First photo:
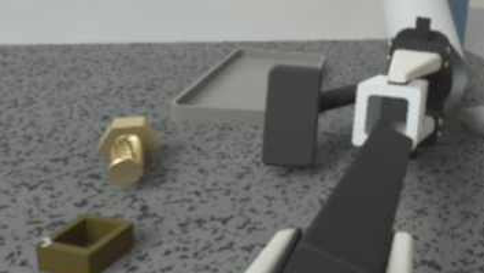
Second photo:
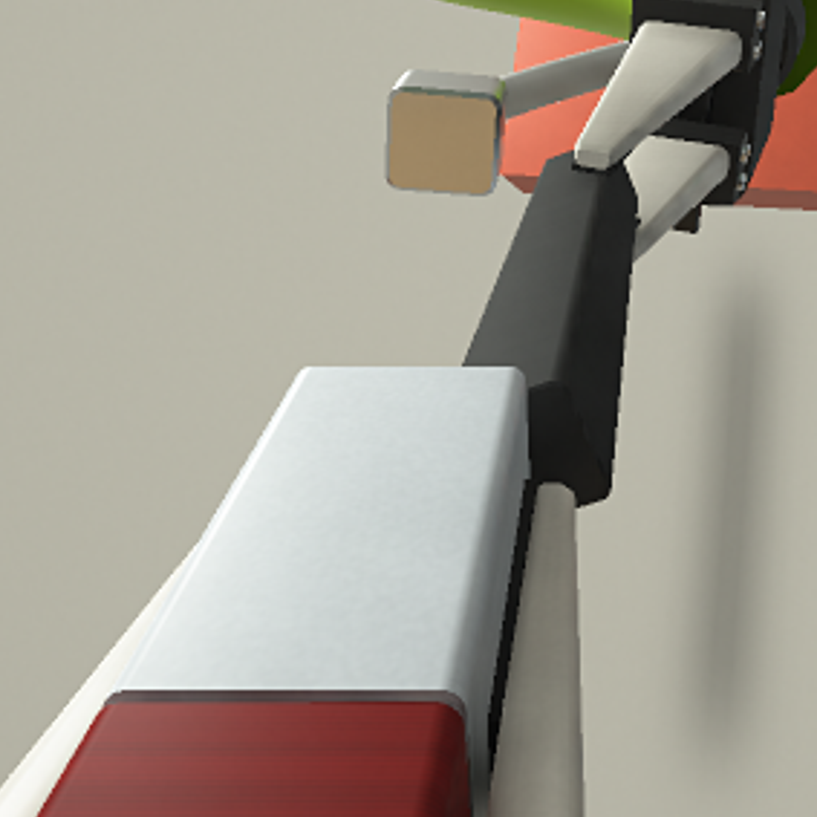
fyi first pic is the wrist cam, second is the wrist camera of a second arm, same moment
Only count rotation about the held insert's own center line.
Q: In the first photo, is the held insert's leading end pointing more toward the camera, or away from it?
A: Away
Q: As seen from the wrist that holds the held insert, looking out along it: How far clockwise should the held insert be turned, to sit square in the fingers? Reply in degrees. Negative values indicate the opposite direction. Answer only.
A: -25.8
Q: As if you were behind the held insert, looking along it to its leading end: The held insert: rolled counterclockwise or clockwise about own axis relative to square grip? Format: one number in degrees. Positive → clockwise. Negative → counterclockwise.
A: 25.8
